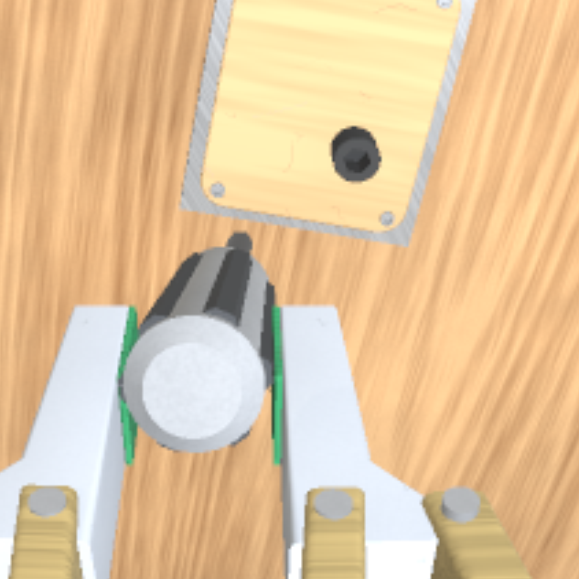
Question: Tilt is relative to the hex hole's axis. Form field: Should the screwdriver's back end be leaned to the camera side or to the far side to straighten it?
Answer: The back end should be leaned 20° to the far side.
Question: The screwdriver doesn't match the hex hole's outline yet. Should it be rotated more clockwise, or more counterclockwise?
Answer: It should be rotated more clockwise.
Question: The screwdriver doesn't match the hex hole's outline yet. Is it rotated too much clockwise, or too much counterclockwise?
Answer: It's rotated too much counterclockwise.
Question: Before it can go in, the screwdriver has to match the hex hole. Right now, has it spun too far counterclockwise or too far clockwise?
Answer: counterclockwise
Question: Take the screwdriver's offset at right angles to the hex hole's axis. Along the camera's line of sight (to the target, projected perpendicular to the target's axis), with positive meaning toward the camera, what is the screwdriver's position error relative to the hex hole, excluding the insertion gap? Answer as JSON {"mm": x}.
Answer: {"mm": -18.8}
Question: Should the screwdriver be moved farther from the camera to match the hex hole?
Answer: No
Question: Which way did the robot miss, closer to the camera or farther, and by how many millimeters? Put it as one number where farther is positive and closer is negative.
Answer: +18.8 mm
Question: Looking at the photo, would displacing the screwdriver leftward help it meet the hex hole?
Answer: No
